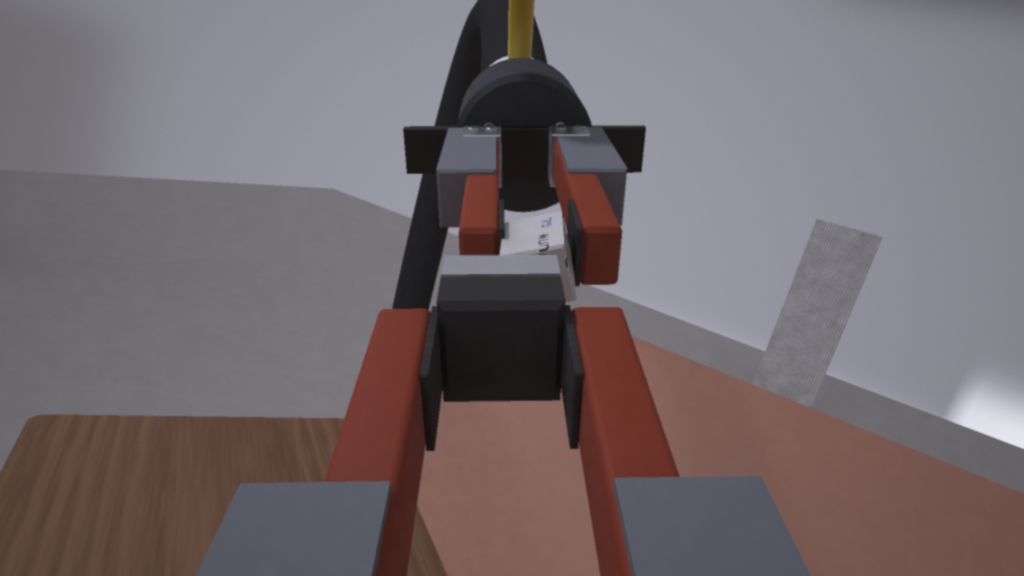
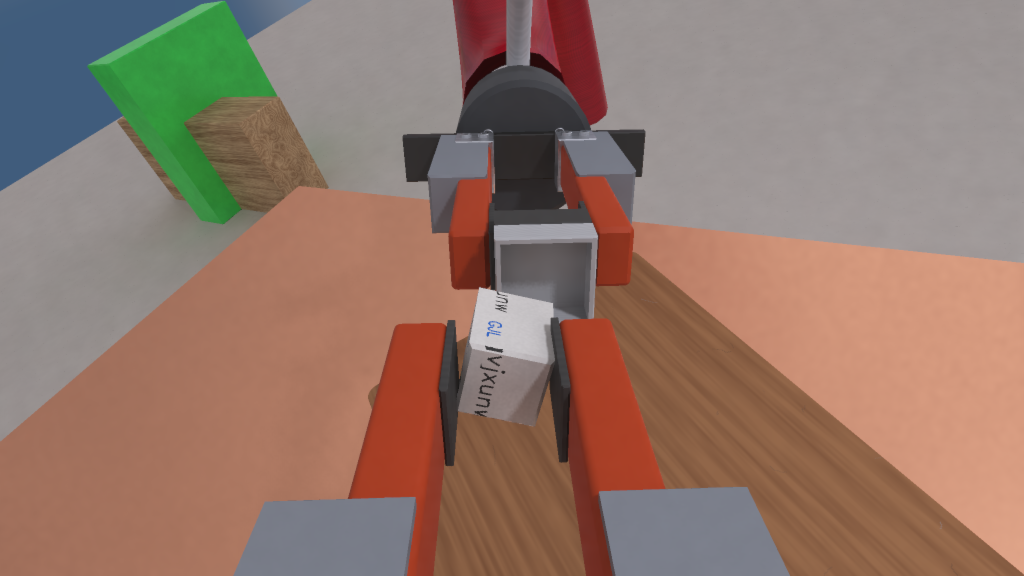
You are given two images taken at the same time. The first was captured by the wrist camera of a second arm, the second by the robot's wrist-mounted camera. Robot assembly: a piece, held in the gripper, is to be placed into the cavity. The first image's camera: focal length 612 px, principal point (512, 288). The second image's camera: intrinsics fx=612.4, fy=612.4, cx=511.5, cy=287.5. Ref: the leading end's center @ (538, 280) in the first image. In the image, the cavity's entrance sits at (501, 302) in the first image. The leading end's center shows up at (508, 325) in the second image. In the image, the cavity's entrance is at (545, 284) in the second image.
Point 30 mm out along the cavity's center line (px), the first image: (500, 252)
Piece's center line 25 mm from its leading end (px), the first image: (538, 243)
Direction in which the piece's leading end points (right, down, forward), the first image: [-0.04, 0.48, -0.88]
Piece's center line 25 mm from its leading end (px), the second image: (503, 384)
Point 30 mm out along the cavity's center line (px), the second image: (555, 342)
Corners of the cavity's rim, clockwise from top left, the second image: (500, 244), (592, 242), (588, 321), (502, 324)
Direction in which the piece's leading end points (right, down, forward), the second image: [0.04, -0.46, 0.89]
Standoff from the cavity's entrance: 17 mm
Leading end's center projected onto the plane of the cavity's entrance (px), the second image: (507, 294)
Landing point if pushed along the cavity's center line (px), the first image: (542, 311)

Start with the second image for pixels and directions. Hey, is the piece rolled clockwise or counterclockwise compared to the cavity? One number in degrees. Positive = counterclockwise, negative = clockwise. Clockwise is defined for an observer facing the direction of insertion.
-14

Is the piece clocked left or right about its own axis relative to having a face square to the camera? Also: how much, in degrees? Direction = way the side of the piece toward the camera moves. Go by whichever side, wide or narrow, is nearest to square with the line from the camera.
Right, 9°

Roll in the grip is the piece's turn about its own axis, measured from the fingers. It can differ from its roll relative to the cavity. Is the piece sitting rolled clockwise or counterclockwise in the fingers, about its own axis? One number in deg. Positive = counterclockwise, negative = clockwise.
-14

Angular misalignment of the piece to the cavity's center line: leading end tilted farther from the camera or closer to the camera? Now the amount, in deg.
0°

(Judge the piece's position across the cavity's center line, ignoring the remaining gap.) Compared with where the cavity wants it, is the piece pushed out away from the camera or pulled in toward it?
Pushed out

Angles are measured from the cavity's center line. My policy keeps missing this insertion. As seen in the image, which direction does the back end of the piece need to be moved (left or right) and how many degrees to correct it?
Right, 4 degrees

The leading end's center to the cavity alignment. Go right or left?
Right

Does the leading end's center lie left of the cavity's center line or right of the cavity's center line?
Left

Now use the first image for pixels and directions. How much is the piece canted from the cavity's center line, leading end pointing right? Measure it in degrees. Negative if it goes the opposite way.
-3

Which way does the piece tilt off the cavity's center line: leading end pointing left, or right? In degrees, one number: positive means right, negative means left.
-3

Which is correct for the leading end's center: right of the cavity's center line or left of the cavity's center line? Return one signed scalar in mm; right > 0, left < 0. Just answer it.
11
